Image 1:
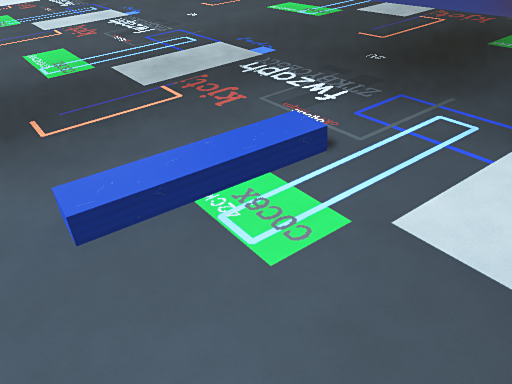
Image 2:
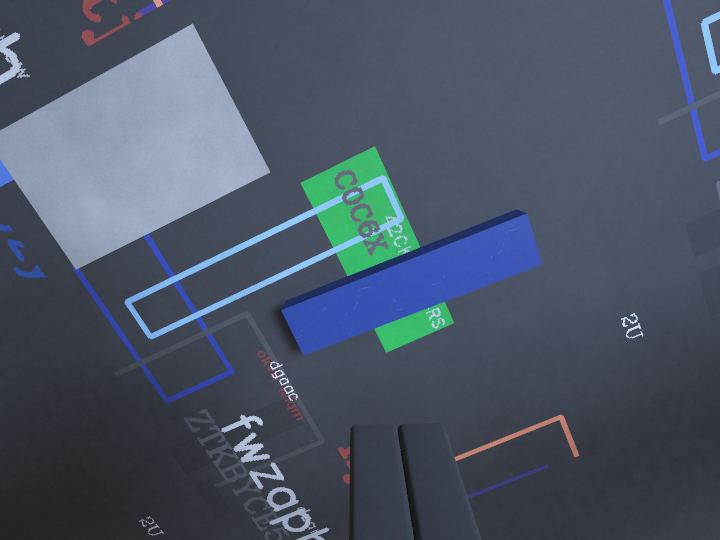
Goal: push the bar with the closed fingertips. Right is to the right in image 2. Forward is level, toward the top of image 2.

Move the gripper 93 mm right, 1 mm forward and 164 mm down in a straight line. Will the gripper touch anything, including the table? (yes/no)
yes
